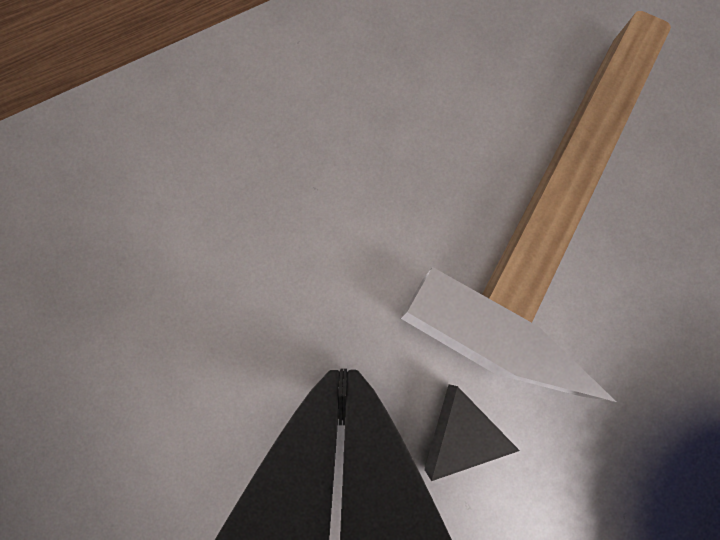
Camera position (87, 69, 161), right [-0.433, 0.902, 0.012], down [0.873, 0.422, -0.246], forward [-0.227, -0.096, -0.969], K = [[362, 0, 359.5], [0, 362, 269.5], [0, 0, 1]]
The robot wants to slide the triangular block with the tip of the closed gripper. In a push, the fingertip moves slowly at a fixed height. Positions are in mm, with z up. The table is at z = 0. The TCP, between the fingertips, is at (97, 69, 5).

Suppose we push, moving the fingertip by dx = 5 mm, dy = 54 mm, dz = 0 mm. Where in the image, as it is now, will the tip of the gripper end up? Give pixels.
(461, 454)

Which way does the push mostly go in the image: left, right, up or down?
right

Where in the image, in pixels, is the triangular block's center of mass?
(464, 434)

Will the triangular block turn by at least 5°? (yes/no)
yes
